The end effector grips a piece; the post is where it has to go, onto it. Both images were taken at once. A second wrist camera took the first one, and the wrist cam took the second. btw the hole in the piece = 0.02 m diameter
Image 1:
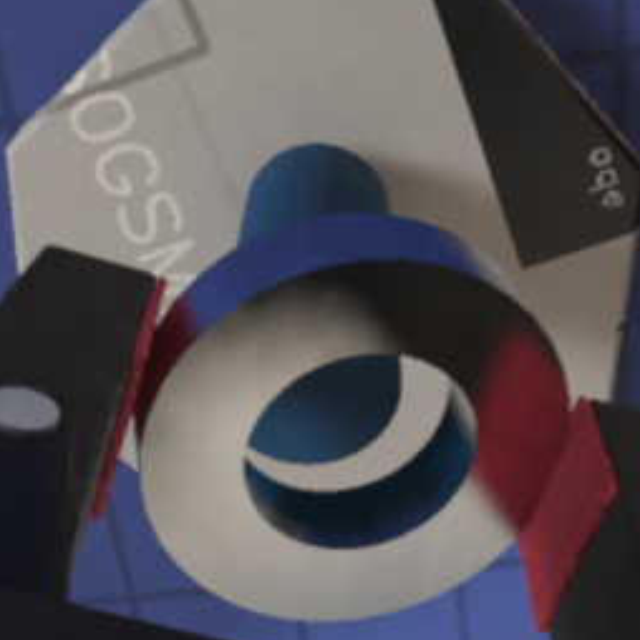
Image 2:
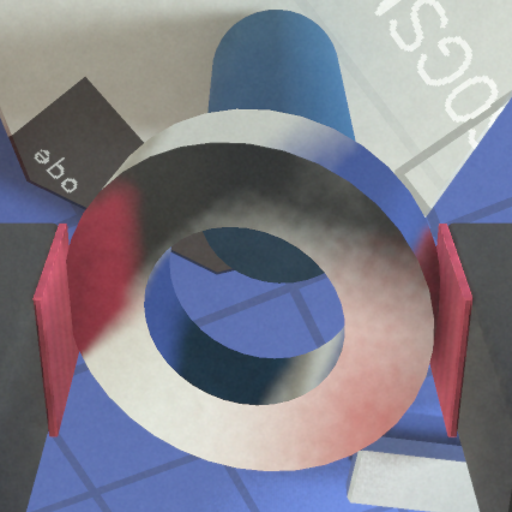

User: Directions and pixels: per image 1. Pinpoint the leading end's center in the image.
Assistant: (340, 400)

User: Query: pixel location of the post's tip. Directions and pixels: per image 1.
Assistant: (306, 384)

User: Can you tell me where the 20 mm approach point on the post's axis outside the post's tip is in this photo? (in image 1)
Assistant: (298, 501)

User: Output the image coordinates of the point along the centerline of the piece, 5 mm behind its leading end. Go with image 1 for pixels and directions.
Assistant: (352, 431)

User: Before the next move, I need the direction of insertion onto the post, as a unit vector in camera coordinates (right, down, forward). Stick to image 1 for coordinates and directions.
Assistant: [0.00, -0.50, 0.87]

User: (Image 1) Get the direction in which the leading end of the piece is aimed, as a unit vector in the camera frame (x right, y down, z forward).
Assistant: [-0.21, -0.54, 0.81]

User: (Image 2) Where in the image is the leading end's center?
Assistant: (262, 276)

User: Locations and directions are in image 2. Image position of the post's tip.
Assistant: (283, 209)

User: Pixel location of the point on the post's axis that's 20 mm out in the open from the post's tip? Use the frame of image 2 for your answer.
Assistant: (288, 303)

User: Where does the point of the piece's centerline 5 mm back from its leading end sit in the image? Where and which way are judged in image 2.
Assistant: (251, 300)

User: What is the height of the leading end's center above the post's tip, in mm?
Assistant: 8.2

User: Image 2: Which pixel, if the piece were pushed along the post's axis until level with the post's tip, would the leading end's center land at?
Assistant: (261, 240)

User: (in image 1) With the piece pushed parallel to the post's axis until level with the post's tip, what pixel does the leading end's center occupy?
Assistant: (341, 357)

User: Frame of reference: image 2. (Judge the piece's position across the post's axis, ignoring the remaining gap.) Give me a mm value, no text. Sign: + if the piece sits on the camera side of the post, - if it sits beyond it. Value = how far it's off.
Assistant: -3.6

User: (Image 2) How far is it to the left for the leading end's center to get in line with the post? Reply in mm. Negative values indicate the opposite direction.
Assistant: -2.4

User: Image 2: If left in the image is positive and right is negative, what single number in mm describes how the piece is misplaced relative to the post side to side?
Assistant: +2.4 mm

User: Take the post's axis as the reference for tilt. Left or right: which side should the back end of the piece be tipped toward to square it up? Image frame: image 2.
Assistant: Right

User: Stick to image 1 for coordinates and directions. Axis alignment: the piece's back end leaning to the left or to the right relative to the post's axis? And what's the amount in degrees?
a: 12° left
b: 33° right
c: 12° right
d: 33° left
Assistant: c

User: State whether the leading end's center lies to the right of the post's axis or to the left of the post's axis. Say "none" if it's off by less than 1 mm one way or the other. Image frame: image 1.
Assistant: Right
